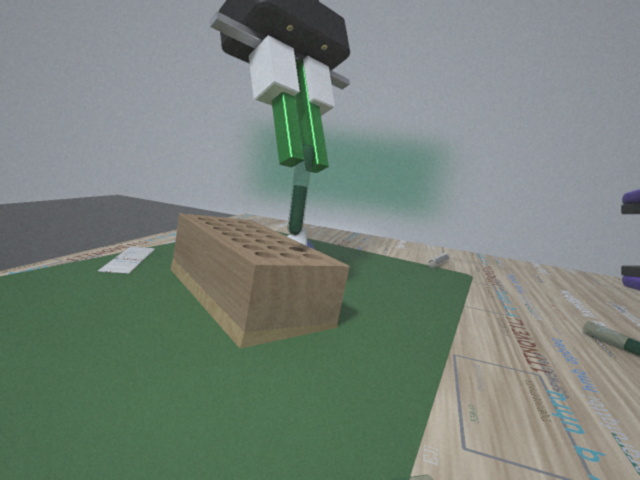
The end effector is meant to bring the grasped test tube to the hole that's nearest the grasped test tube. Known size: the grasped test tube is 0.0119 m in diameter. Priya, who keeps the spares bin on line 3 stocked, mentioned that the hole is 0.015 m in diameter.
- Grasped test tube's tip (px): (294,236)
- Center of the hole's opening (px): (298,249)
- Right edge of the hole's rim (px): (308,251)
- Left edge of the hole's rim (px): (288,247)
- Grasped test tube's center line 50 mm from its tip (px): (302,169)
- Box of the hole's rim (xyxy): [289, 246, 308, 252]
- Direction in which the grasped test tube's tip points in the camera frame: [-0.14, 0.97, 0.18]
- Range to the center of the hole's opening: 29.1 cm
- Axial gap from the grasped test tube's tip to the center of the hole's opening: 10.2 mm
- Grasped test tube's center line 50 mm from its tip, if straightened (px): (306,169)
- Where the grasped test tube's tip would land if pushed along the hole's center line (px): (291,249)
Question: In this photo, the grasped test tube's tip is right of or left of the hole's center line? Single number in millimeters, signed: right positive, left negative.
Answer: -5.0
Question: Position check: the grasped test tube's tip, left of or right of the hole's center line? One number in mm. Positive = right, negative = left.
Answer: -5.0
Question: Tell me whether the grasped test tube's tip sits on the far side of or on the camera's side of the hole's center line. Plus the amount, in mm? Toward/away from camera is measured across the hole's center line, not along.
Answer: Unclear from this view: somewhere between 15.0 mm to the camera's side and 2.0 mm to the far side. I'd look again from closer, or from another side.
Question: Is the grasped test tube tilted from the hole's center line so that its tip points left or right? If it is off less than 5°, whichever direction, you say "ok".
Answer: ok
